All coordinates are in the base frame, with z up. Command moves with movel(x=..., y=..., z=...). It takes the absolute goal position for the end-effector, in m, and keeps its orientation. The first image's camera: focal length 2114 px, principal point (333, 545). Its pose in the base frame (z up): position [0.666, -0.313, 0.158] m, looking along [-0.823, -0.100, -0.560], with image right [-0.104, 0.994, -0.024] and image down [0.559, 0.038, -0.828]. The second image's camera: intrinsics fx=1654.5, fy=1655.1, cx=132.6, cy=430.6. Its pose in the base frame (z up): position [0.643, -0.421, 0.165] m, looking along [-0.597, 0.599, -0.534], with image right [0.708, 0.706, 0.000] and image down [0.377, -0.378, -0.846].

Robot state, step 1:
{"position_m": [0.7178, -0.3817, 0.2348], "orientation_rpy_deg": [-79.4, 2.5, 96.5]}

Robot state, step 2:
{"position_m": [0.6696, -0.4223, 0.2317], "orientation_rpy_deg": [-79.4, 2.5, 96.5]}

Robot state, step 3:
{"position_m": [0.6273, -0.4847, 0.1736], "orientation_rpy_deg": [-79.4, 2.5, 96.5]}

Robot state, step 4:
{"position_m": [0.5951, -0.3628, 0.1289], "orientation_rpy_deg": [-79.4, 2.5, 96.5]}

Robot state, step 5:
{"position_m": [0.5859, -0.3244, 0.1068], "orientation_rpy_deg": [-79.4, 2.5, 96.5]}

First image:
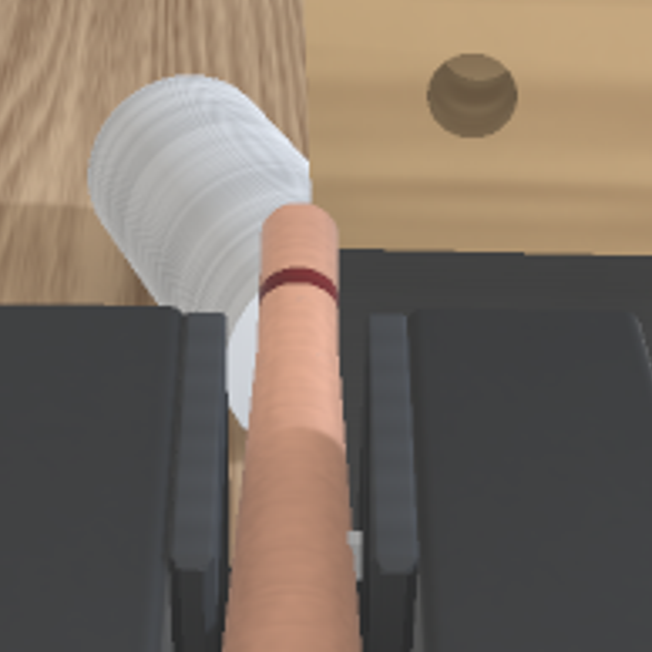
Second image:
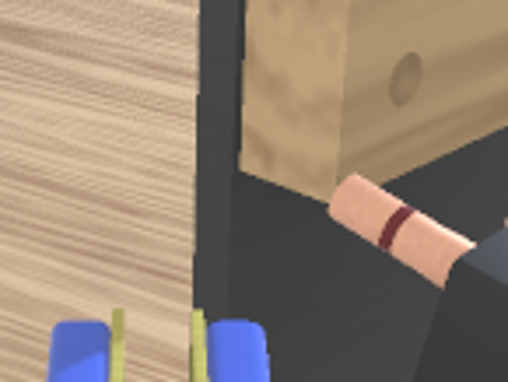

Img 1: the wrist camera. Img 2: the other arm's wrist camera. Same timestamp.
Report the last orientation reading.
[-79.4, 2.5, 96.5]

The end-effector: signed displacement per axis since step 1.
[-0.1319, 0.0573, -0.1280]
